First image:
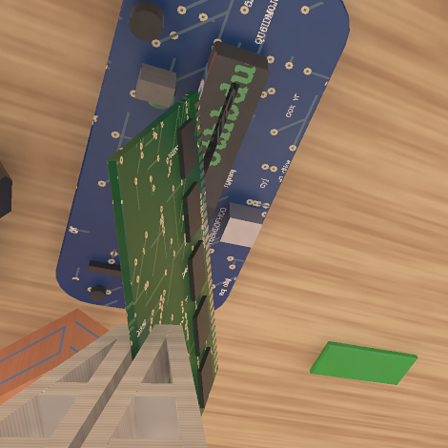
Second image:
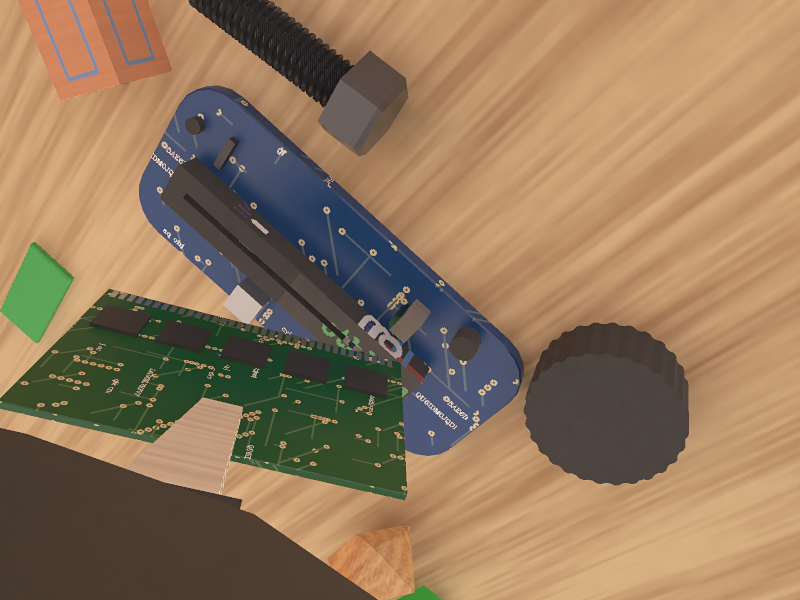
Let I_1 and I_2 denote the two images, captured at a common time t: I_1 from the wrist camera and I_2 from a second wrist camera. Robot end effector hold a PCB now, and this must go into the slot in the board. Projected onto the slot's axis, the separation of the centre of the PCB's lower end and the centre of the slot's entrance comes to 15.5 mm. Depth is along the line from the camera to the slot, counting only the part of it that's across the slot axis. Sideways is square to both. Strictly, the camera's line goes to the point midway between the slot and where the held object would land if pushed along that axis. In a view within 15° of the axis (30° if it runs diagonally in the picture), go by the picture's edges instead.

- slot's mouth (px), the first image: [191, 201]
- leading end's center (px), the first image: [206, 240]
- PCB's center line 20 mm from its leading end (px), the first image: [185, 279]
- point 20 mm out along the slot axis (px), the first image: [189, 255]
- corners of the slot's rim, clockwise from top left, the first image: [230, 86], [238, 88], [160, 293], [153, 292]
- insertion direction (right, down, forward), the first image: [-0.18, -0.64, 0.75]
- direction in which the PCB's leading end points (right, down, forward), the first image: [0.00, -0.36, 0.93]
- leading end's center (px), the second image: [258, 329]
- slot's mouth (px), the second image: [289, 289]
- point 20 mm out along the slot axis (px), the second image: [249, 325]
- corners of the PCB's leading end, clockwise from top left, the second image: [115, 289], [394, 360], [393, 366], [114, 295]
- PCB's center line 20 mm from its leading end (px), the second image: [243, 367]
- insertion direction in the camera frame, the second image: [0.34, -0.44, 0.83]
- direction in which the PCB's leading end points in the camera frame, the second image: [-0.02, -0.39, 0.92]
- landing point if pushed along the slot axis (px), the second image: [288, 301]
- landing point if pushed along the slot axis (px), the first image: [205, 199]
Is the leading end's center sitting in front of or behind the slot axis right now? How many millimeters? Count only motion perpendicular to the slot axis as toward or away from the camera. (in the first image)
0.7 mm in front
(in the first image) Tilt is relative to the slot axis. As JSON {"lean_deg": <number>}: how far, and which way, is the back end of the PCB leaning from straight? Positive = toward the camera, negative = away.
{"lean_deg": 18}
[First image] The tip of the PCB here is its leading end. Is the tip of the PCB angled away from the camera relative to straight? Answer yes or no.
yes
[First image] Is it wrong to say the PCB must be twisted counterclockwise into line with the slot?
Yes
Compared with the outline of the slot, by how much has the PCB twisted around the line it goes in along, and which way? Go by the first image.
Anticlockwise, 22°.
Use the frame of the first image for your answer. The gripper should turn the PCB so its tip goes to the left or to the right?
So the tip goes to the left.
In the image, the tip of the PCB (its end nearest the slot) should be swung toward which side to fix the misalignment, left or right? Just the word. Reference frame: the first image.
left
